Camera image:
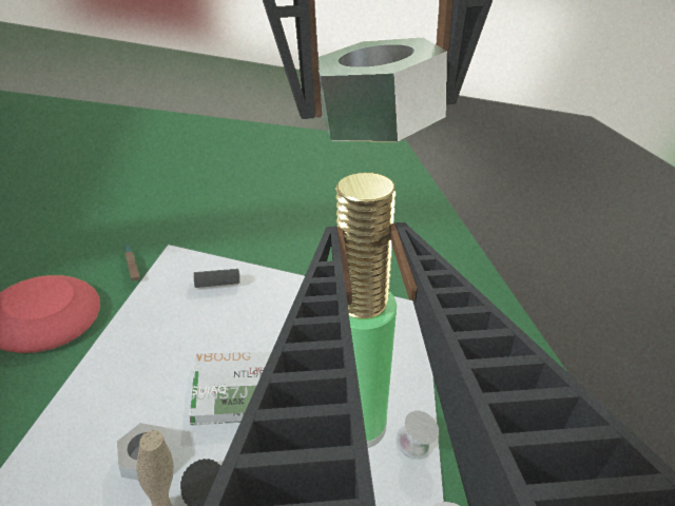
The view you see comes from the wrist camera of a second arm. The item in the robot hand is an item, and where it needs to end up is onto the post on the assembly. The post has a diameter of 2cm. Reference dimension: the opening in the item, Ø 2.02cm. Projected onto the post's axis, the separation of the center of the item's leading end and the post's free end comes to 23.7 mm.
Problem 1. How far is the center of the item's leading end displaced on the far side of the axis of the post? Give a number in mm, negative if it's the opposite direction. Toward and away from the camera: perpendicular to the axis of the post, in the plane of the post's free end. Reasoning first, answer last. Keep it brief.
Leading end at (380, 117), post at (365, 185)
Gap along the axis ≈ 23.7 mm
Pushed straight on, it lands at (377, 190)
Its miss has a component of 4.5 px nearer to the camera
Scale that way ≈ 1.47 px/mm
Offset = 4.5 / 1.47 = 3.1 mm
Final answer: -3.1
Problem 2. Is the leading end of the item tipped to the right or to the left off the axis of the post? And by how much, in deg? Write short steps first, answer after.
Leading end at (380, 117)
10 mm back along its center line: (377, 82)
If it were straight, that would be at (382, 81)
The difference has a component of 4.3 px to the left
At about 3.65 px/mm, that's 4.3 / 3.65 = 1.2 mm
Its tail end leans asin(1.2 / 10) = 7° that way, so its leading end points to the right
Final answer: Right, 7°
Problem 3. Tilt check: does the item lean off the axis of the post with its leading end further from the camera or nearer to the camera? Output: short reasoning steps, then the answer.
Leading end at (380, 117)
10 mm back along its center line: (377, 82)
If it were straight, that would be at (382, 81)
The difference has a component of 0.3 px nearer to the camera
At about 1.02 px/mm, that's 0.3 / 1.02 = 0.3 mm
Its tail end leans asin(0.3 / 10) = 2° that way, so its leading end points further from the camera
Final answer: Further
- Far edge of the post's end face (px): (366, 173)
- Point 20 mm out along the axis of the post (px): (366, 126)
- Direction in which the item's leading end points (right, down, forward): [0.14, 0.77, 0.62]
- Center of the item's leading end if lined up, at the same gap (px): (367, 114)
